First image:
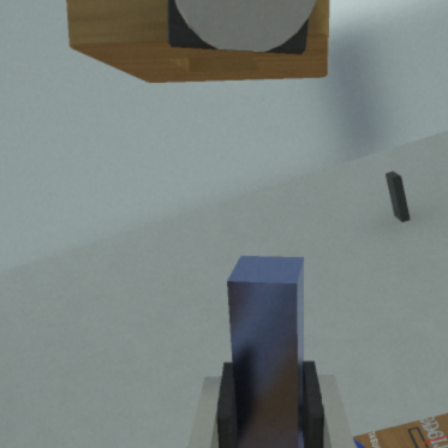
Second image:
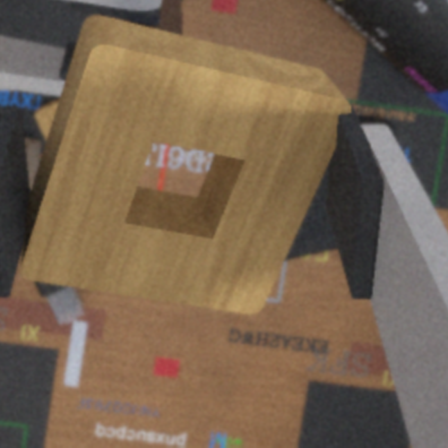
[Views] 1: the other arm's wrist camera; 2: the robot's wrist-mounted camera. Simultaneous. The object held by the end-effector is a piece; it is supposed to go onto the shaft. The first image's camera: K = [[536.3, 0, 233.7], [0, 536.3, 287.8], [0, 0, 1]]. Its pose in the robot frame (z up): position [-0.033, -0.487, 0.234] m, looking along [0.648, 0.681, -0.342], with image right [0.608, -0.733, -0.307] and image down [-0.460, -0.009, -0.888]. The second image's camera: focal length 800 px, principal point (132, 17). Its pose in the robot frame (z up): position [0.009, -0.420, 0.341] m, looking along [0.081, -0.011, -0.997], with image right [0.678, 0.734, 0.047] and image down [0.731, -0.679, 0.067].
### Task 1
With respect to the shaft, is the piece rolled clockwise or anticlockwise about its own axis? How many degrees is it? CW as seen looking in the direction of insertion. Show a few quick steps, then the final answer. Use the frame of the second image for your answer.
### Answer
Across its leading end, its midline runs from (49, 127) to (282, 175)
Matched to the shaft, that would run from (51, 122) to (280, 180)
So it's rolled about 3° anticlockwise
=> Anticlockwise, 3°
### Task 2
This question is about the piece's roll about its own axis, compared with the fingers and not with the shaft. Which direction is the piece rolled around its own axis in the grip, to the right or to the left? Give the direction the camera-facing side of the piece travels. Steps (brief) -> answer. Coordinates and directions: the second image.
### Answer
Across its leading end, its midline runs from (49, 127) to (282, 175)
Square in the fingers, that would run from (45, 166) to (291, 139)
So it's rolled about 20° to the right
=> Right
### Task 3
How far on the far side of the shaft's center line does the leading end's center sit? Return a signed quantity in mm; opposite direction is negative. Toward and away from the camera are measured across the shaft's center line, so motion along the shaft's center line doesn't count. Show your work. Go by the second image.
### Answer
The second image: leading end at (170, 152), shaft at (141, 94)
The first image: leading end at (217, 64), shaft at (267, 268)
Let g be the gap along the axis, d the offset away from the second image's camera, and s the offset to the right in the second image
s ≈ 4.7 mm
In the second image it looks 7.2 mm out along the axis: 0.4 g + 0.92 d - 0.04 s = 7.2
In the first image it looks 31.2 mm out along the axis: 0.92 g + 0.06 d + 0.38 s = 31.2
Solving: g = 32.4 mm, d = -6.0 mm
=> -6.0
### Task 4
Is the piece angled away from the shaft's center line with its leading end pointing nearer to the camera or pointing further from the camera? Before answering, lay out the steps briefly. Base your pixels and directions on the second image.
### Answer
Leading end at (170, 152)
10 mm back along its center line: (186, 196)
If it were straight, that would be at (170, 191)
The difference has a component of 5.0 px further from the camera
At about 7.34 px/mm, that's 5.0 / 7.34 = 0.7 mm
Its back end leans asin(0.7 / 10) = 4° that way, so its leading end points nearer to the camera
=> Nearer
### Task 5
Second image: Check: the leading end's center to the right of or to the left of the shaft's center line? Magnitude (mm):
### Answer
Right, 4.7 mm
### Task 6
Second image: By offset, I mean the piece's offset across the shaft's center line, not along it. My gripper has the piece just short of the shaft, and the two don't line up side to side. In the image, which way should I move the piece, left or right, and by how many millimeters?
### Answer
Left, 4.7 mm
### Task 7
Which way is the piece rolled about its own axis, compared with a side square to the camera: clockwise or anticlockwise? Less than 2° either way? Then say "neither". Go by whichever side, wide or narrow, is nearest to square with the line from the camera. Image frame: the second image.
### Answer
Clockwise
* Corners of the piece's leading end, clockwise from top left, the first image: (64, 46), (327, 35), (327, 77), (148, 83)
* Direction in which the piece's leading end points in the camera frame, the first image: [0.01, 0.97, 0.23]
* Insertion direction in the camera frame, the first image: [0.05, 0.91, 0.41]
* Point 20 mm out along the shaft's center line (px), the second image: (137, 148)
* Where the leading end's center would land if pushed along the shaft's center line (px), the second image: (171, 64)
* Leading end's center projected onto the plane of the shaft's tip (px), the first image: (229, 261)
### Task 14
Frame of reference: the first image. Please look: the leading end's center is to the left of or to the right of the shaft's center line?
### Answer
Left
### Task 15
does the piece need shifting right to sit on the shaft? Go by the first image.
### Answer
yes
